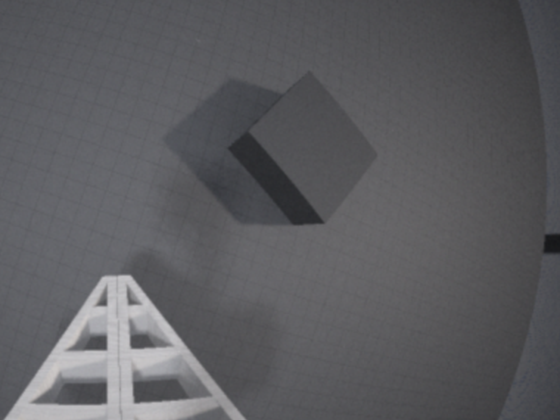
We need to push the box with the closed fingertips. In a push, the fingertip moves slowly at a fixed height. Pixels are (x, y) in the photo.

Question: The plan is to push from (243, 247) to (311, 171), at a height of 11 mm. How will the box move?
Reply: It slides, and turns counterclockwise by about 30° (seen from above).
